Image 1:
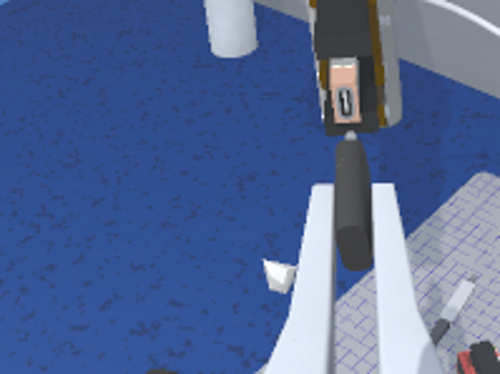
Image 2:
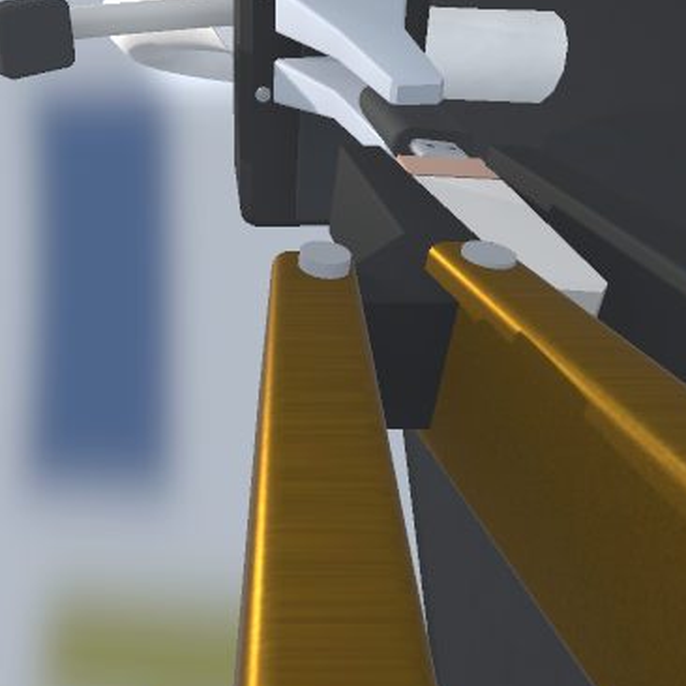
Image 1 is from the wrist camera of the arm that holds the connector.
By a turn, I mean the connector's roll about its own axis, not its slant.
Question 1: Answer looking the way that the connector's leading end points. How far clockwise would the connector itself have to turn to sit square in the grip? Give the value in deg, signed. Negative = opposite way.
+9
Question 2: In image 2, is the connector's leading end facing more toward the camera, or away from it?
toward
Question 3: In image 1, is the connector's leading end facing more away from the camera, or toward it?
away
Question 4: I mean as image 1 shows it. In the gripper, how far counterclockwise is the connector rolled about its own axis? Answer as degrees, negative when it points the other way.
+9
